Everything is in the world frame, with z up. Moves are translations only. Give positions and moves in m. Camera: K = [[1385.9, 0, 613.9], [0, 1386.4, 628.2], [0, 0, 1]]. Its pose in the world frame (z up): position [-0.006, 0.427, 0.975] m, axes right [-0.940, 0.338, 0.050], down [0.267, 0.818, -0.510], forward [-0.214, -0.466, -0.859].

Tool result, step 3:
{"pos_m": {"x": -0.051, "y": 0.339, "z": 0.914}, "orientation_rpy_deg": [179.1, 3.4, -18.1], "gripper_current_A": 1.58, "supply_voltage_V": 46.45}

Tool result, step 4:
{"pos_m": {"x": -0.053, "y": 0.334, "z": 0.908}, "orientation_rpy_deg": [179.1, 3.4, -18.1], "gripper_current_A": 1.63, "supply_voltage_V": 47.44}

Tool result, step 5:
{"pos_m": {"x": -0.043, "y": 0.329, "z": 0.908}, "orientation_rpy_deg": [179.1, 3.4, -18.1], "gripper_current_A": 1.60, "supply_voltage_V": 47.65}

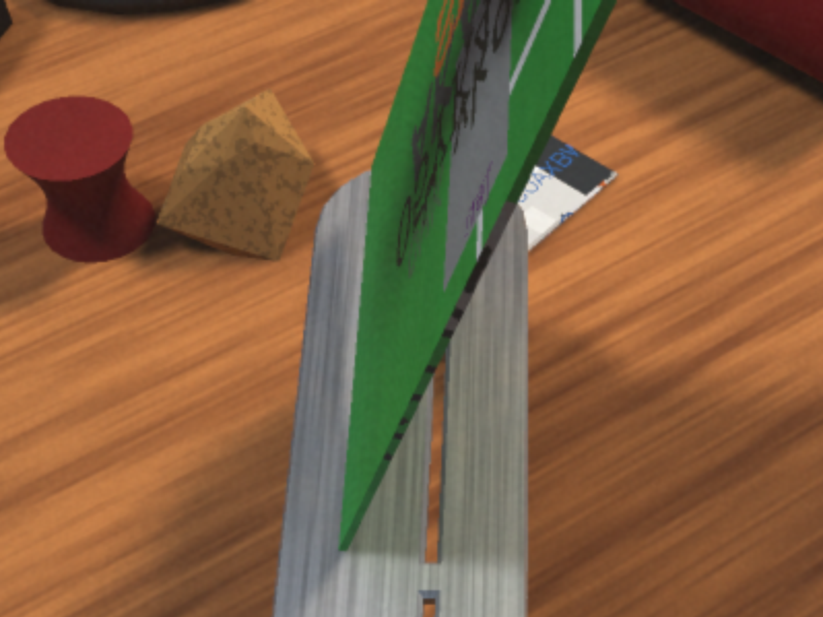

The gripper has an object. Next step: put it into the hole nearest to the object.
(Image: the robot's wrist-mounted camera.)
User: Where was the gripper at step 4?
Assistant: {"x": -0.053, "y": 0.334, "z": 0.908}

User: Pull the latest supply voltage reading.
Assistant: 47.65 V

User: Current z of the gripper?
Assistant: 0.908

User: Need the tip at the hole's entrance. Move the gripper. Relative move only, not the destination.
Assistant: {"x": -0.008, "y": 0.003, "z": -0.003}
